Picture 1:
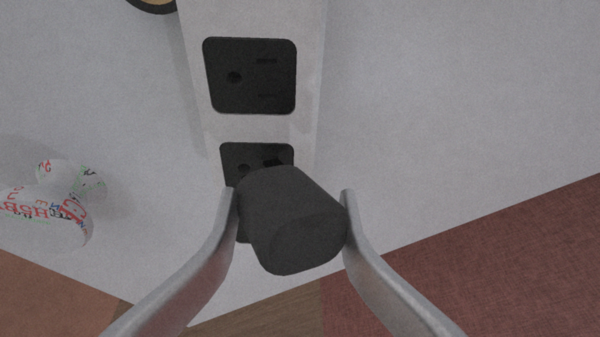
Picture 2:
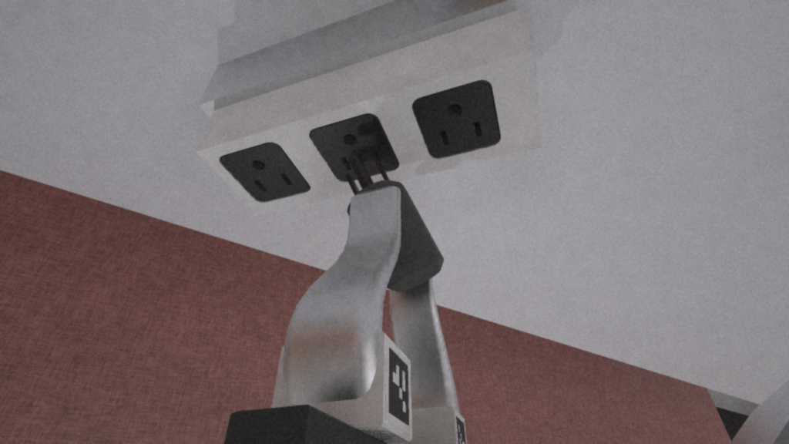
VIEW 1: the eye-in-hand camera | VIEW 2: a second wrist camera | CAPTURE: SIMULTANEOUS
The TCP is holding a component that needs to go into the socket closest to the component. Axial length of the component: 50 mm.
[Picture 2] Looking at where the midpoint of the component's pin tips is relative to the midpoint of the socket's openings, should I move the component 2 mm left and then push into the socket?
No. Tilt the component's rear end 27° left and 12° to the near side, pivoting on its tip. Then make that move, and push it straight in.
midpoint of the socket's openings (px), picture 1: [258, 168]
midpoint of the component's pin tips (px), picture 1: [259, 177]
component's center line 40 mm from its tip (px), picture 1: [295, 225]
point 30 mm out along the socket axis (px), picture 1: [250, 224]
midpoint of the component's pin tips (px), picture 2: [358, 164]
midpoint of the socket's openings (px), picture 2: [355, 150]
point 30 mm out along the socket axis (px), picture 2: [350, 210]
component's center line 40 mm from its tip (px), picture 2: [404, 254]
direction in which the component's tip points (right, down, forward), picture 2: [-0.43, -0.83, 0.35]
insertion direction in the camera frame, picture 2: [0.00, -0.79, 0.61]
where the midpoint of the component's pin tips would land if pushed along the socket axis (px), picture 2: [359, 151]
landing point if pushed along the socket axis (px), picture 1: [260, 166]

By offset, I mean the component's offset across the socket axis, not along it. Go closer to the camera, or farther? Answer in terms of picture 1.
Farther.
